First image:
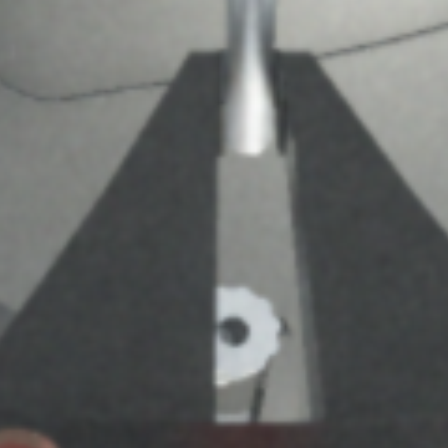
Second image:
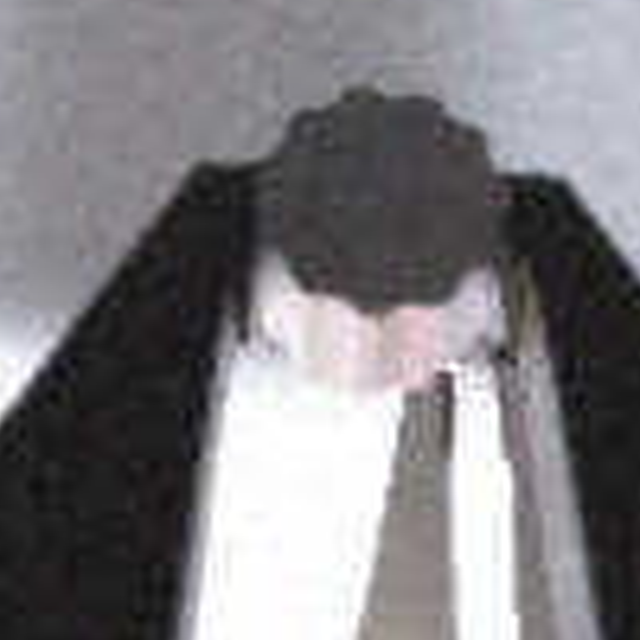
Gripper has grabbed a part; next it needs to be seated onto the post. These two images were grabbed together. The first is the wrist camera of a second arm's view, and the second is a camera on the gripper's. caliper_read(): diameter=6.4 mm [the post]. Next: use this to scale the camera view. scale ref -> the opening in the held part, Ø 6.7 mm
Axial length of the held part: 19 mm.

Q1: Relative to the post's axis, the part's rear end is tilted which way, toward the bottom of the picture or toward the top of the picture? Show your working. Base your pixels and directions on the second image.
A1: Leading end at (372, 292)
10 mm back along its center line: (377, 244)
If it were straight, that would be at (349, 279)
The difference has a component of 35.2 px toward the top of the picture
At about 12.63 px/mm, that's 35.2 / 12.63 = 2.8 mm
Its rear end leans asin(2.8 / 10) = 16° that way, so its leading end points toward the bottom of the picture
Answer: Up

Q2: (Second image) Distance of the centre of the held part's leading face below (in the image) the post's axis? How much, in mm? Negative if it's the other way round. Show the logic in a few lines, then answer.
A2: Leading end at (372, 292), post at (459, 346)
Gap along the axis ≈ 66.5 mm
Pushed straight on, it lands at (471, 343)
Its miss has a component of 2.3 px toward the top of the picture
Scale that way ≈ 8.0 px/mm
Offset = 2.3 / 8.0 = 0.3 mm
Answer: -0.3

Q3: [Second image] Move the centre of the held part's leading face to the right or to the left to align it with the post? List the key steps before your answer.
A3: Leading end at (372, 292), post at (459, 346)
Gap along the axis ≈ 66.5 mm
Pushed straight on, it lands at (471, 343)
Its miss has a component of 11.9 px to the right
Scale that way ≈ 8.14 px/mm
Offset = 11.9 / 8.14 = 1.5 mm
Answer: Left
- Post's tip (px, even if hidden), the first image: (247, 140)
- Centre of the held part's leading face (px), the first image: (234, 331)
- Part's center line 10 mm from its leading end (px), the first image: (223, 338)
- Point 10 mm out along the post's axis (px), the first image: (246, 178)
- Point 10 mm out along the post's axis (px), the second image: (448, 340)
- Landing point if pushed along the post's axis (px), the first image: (237, 139)

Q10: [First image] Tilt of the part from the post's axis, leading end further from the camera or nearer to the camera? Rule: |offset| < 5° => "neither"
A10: Nearer
